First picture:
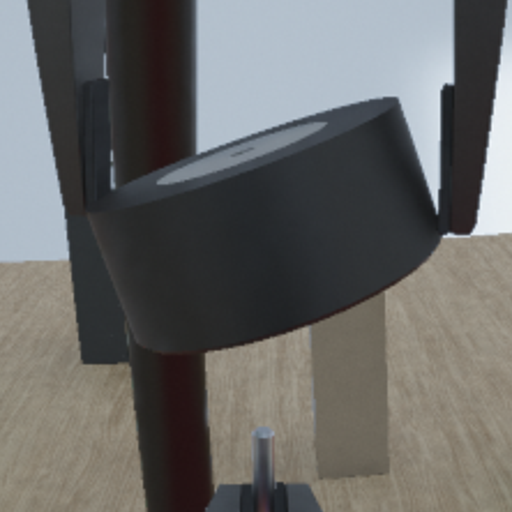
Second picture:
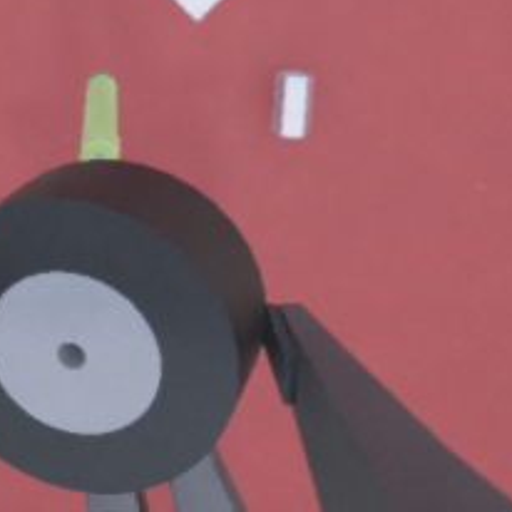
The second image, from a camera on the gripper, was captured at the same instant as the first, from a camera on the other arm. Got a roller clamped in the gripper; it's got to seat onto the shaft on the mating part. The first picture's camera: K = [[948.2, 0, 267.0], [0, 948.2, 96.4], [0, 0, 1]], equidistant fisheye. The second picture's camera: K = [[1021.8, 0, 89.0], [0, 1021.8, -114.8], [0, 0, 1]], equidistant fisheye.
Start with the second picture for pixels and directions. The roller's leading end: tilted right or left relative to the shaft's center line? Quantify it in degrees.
right, 19 degrees

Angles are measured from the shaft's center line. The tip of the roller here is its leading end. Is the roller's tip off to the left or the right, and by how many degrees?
The right, 19°
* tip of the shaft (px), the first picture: (263, 429)
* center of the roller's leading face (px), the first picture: (289, 285)
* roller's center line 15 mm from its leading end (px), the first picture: (253, 185)
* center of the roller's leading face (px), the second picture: (119, 299)
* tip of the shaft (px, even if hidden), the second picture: (96, 255)
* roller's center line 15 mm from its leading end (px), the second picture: (84, 340)
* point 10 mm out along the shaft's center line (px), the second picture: (95, 276)
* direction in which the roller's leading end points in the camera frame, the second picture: [0.35, -0.02, 0.94]
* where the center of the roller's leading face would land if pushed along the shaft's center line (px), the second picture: (117, 249)
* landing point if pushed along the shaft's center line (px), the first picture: (289, 428)

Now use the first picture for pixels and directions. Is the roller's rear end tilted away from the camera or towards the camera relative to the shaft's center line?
away

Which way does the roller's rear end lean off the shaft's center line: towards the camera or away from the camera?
away

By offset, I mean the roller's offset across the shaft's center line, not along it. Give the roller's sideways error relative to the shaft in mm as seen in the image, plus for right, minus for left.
+4 mm

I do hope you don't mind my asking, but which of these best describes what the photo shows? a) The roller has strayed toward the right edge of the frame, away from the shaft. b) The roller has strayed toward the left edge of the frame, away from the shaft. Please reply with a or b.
a
